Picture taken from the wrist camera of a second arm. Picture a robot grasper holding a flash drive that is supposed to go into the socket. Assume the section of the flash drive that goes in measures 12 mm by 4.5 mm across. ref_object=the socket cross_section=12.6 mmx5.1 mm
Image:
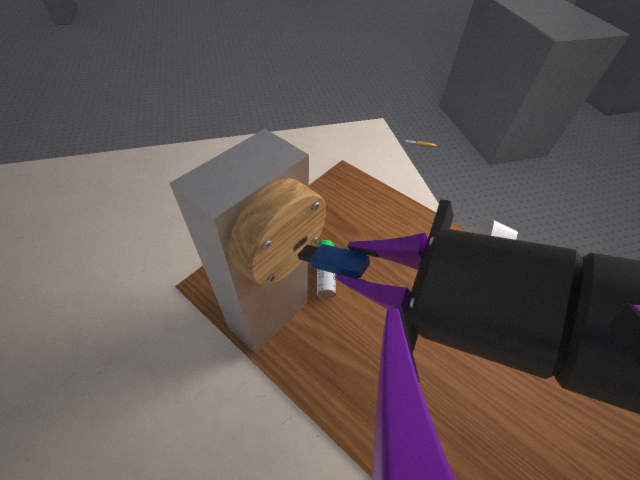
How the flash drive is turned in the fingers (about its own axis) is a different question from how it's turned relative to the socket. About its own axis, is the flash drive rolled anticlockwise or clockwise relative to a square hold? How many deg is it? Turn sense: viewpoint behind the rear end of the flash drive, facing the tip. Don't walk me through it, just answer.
Clockwise, 29°
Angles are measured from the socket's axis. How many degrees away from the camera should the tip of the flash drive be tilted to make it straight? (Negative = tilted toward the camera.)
-12°
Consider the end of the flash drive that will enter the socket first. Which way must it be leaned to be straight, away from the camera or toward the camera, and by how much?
Toward the camera, 12°
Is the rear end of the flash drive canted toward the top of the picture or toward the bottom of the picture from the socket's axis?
Up
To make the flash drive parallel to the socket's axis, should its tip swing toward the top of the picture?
Yes
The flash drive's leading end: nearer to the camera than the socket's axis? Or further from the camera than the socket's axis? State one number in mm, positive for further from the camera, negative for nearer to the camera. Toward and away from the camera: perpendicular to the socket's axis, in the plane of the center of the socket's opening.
-3.8
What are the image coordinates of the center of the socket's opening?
(300, 243)
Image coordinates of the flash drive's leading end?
(302, 251)
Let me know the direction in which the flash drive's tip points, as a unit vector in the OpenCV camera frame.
[-0.83, -0.18, 0.52]
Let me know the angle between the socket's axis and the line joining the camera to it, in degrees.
65°
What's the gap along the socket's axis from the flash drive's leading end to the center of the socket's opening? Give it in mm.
6.8 mm
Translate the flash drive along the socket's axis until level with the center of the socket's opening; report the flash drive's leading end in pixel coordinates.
(295, 246)
